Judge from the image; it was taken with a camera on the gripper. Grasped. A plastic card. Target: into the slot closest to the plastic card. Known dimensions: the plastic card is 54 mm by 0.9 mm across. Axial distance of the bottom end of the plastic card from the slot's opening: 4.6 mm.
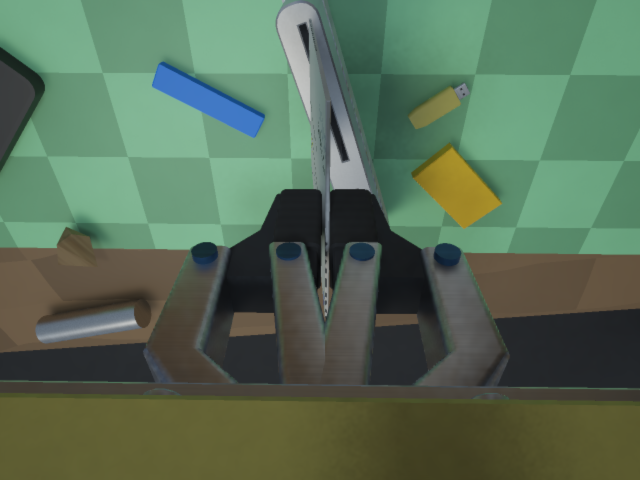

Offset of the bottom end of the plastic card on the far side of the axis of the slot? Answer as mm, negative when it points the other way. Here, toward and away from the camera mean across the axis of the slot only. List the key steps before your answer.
Tip at [311, 97], slot at [326, 99]
Gap along the axis ≈ 4.6 mm
Pushed straight in, it lands at [311, 93]
Its miss has a component of 5.0 px closer to the camera
Scale that way ≈ 2.57 px/mm
Offset = 5.0 / 2.57 = 1.9 mm
=> -1.9
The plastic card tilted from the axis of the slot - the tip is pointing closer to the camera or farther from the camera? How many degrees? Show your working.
If it were straight, the plastic card would be seen about 19° from end-on
It's seen about 18° from end-on
Its tail end leans 19 - 18 = 1° closer to the camera, so its tip points farther from the camera
=> Farther, 1°
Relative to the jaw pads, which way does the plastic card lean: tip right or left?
Left
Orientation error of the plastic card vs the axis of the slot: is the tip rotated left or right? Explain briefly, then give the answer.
Tip at [311, 97]
50 mm back along its center line: [318, 155]
If it were straight, that would be at [305, 158]
The difference has a component of 12.3 px right
At about 3.57 px/mm, that's 12.3 / 3.57 = 3.4 mm
Its tail end leans asin(3.4 / 50) = 4° that way, so its tip points left
=> Left
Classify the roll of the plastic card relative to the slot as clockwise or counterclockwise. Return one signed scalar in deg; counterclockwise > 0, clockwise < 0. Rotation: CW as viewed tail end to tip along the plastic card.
-18
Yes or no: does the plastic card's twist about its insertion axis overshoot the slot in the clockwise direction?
Yes
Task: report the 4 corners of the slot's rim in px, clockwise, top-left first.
[298, 26], [305, 23], [348, 160], [342, 162]
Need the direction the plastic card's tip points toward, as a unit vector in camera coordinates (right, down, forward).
[-0.05, -0.58, 0.81]
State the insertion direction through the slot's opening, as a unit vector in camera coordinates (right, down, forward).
[0.02, -0.60, 0.80]
